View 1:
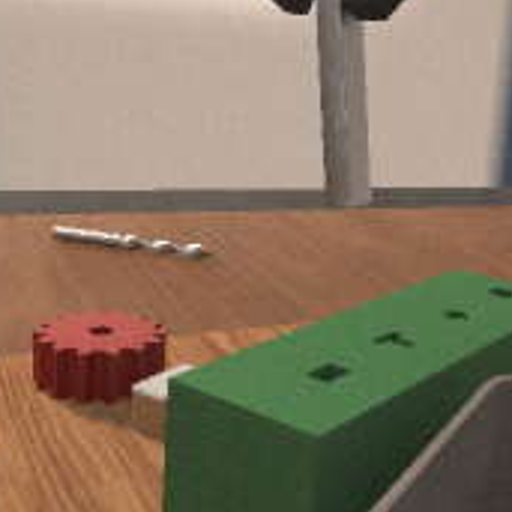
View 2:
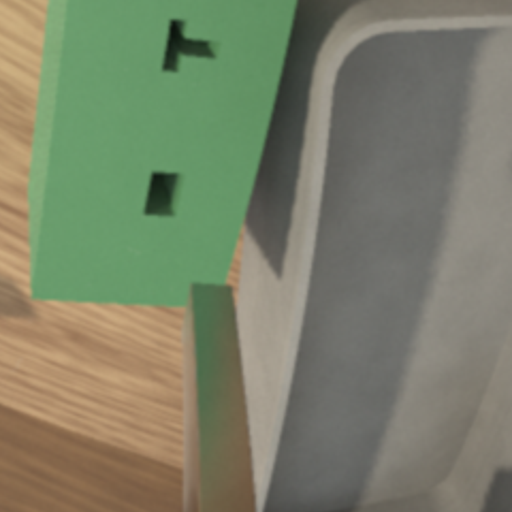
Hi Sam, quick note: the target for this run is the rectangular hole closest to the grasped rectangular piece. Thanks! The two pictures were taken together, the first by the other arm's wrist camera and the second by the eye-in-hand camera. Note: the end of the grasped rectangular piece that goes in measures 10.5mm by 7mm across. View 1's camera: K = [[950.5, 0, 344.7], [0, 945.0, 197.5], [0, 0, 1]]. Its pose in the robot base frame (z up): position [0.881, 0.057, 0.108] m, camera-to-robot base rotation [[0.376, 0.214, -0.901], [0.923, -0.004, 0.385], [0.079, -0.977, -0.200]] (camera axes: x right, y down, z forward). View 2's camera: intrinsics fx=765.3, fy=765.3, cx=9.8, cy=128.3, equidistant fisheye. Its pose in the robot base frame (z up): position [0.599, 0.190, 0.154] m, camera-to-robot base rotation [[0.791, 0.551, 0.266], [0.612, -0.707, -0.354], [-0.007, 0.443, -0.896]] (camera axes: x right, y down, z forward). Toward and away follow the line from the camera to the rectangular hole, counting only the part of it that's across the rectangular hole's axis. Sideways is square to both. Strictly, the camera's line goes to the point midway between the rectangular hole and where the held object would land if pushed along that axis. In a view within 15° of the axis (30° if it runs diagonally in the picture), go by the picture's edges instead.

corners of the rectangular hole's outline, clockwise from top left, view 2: (151, 171), (185, 173), (175, 217), (142, 215)
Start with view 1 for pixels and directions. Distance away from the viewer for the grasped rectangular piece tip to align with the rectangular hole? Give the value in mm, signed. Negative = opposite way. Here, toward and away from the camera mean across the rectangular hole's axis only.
-3.6
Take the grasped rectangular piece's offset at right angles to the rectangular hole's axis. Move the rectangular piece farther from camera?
No
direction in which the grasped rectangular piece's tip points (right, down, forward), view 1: [0.05, 0.99, 0.11]
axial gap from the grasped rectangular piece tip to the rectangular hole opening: 42.7 mm
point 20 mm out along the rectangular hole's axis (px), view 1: (334, 296)
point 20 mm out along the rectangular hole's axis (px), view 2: (181, 249)
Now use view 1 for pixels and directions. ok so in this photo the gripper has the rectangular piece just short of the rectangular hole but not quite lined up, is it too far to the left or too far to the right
too far to the right
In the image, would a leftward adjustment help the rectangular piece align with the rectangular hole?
Yes
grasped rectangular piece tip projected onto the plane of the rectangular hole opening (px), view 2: (164, 178)
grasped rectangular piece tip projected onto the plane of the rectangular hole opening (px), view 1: (335, 368)
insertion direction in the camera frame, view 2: [0.01, -0.44, 0.90]
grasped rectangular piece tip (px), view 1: (349, 204)
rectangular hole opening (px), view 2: (164, 194)
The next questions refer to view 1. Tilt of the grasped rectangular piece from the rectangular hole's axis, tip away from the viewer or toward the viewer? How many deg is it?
5° toward
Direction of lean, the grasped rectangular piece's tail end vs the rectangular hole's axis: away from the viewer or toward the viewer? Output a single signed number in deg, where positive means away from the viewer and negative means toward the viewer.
5
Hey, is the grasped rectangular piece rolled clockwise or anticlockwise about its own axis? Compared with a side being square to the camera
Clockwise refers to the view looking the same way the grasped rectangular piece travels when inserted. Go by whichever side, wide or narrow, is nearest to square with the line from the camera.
clockwise
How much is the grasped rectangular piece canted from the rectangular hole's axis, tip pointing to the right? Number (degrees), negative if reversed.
7
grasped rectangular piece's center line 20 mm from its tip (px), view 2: (212, 396)
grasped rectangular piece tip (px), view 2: (206, 309)
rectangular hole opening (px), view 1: (328, 373)
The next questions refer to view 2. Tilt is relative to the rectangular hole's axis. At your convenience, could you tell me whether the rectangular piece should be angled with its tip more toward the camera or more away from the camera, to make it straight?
Toward
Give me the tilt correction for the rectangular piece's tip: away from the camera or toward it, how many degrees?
Toward the camera, 4°
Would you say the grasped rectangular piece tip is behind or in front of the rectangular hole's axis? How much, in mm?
3.8 mm in front
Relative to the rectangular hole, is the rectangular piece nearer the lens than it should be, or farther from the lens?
Nearer
